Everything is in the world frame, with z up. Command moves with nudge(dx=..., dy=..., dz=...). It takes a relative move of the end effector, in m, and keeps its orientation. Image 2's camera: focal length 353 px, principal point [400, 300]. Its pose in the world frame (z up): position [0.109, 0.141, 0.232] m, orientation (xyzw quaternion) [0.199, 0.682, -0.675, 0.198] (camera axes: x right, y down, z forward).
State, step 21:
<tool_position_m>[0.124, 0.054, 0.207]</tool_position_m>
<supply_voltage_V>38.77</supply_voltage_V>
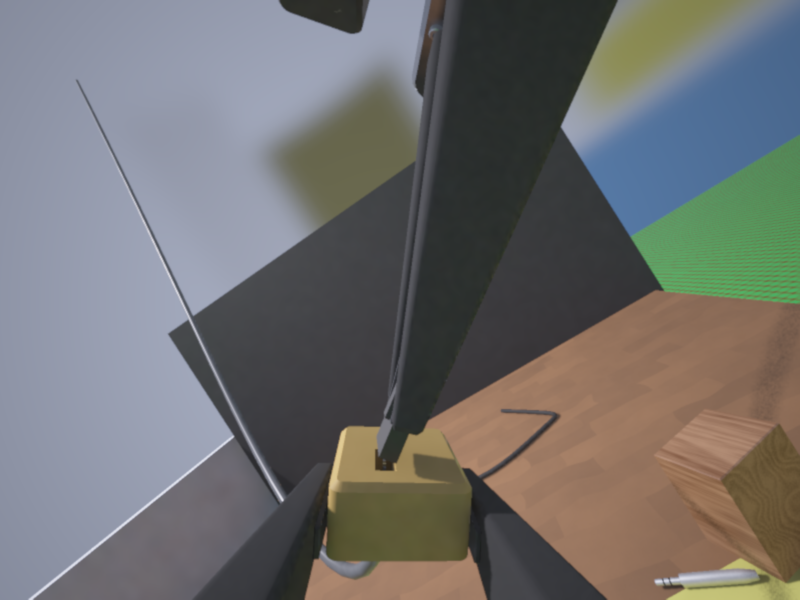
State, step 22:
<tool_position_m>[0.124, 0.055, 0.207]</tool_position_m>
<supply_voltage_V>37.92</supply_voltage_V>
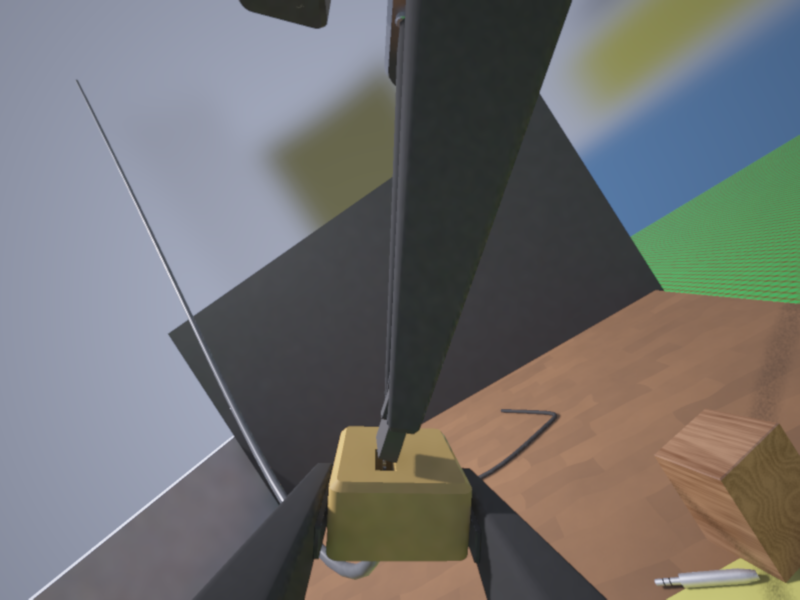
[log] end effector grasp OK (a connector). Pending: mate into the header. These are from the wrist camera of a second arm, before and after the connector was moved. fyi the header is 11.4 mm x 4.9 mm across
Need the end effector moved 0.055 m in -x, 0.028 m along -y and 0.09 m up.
nudge(dx=-0.055, dy=-0.028, dz=0.090)
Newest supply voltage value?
37.92 V
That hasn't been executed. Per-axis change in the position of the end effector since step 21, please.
[0.000, 0.001, 0.000]
